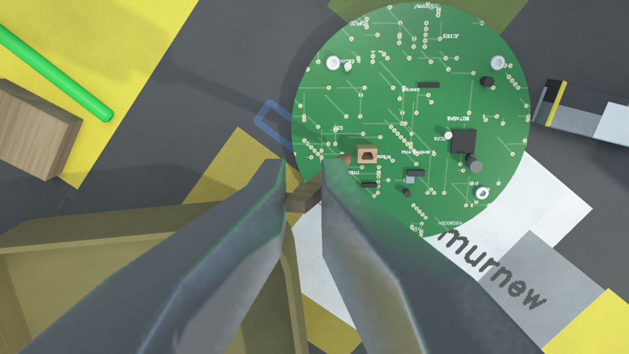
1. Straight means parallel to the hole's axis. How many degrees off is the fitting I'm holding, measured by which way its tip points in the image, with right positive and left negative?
16°
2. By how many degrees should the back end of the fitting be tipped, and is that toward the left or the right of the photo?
16°, toward the right.
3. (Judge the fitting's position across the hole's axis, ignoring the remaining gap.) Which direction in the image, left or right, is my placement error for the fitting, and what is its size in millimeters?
Left, 9.1 mm
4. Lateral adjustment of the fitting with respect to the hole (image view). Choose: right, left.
Right
